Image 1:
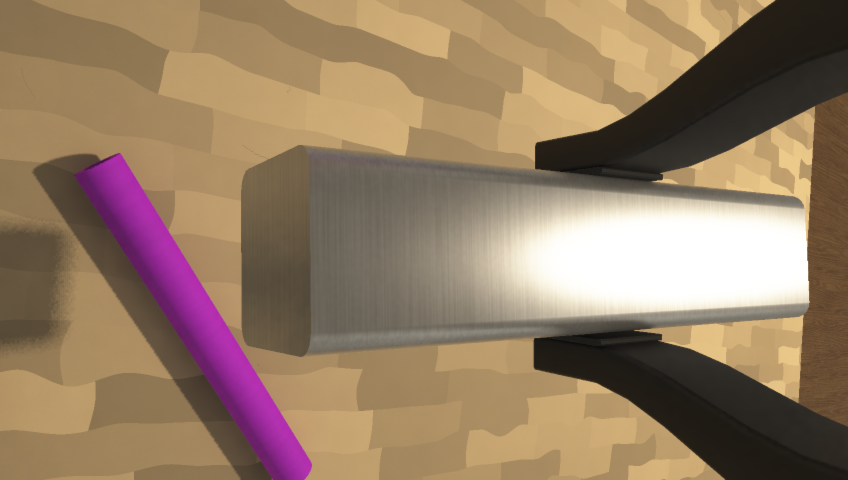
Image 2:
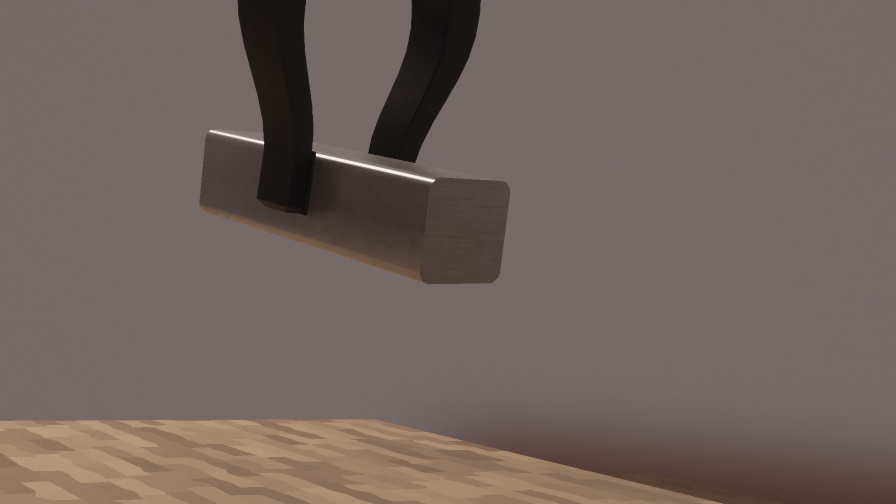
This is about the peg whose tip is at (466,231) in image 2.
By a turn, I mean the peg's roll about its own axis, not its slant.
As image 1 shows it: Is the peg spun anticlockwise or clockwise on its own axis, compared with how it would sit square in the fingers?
anticlockwise
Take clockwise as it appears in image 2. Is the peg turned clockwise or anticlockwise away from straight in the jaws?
anticlockwise
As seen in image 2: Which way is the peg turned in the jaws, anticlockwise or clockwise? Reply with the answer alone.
anticlockwise
